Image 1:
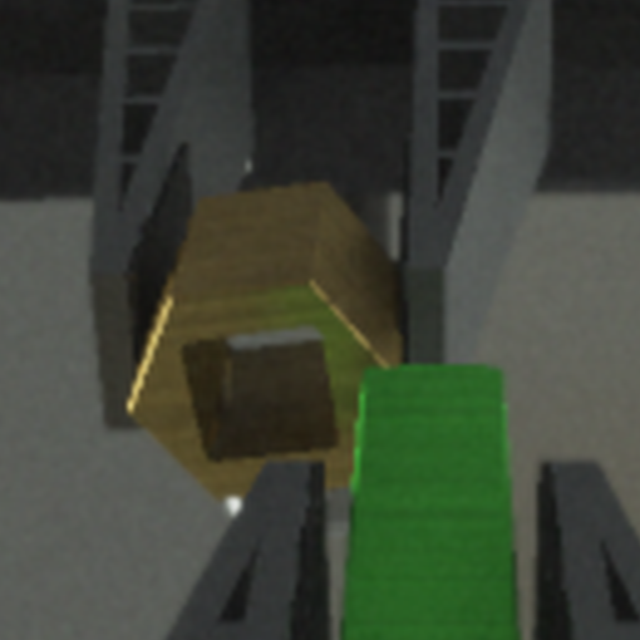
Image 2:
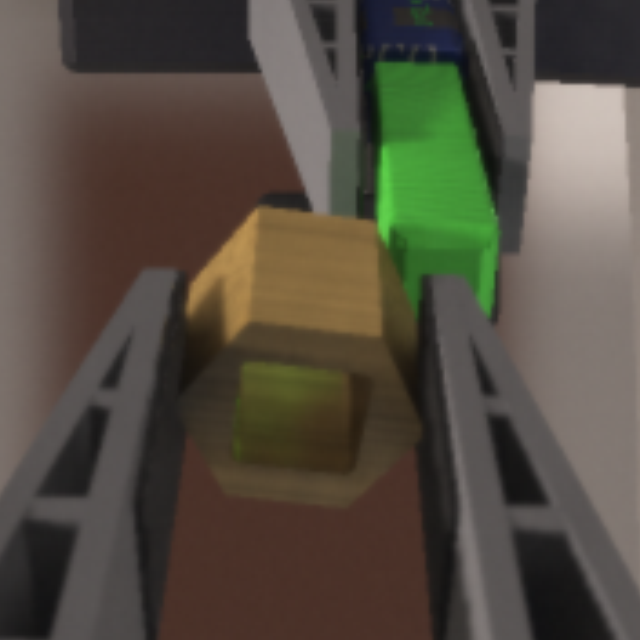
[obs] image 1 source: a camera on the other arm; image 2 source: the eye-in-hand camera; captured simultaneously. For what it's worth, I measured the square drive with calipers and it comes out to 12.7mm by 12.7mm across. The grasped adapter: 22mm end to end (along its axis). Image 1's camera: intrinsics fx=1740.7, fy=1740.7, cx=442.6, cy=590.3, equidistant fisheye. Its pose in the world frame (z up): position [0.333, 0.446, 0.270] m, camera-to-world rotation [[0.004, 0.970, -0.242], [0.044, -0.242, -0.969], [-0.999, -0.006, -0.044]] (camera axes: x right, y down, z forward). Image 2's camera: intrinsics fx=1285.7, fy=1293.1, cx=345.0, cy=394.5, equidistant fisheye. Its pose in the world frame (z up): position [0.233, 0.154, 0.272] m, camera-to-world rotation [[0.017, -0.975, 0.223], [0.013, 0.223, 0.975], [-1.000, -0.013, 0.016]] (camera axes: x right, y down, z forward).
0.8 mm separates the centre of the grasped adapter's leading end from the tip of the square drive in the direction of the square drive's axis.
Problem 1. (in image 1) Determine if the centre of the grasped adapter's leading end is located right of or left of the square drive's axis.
left
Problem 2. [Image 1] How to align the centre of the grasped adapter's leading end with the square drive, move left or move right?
right
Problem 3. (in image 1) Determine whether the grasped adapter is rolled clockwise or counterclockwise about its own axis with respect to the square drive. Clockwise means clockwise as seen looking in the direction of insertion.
clockwise
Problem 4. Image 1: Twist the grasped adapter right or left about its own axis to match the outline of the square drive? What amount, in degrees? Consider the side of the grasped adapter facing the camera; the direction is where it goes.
right, 7 deg
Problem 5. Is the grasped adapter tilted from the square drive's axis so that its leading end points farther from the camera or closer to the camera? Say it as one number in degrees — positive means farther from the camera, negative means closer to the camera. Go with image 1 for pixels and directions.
+3
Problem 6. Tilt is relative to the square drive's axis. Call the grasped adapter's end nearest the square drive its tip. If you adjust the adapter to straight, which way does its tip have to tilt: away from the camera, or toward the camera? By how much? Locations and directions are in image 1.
Toward the camera, 3 degrees
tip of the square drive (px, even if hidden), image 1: [433, 417]
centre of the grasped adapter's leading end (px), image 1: [261, 396]
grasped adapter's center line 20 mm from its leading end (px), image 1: [278, 297]
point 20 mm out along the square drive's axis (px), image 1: [434, 326]
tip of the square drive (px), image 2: [442, 281]
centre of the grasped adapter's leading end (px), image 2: [303, 296]
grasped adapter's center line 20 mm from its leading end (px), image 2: [300, 405]
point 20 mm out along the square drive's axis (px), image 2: [457, 379]
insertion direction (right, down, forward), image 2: [-0.01, -0.57, 0.82]
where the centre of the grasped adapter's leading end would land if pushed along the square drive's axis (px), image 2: [303, 292]
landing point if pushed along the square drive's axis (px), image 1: [260, 400]
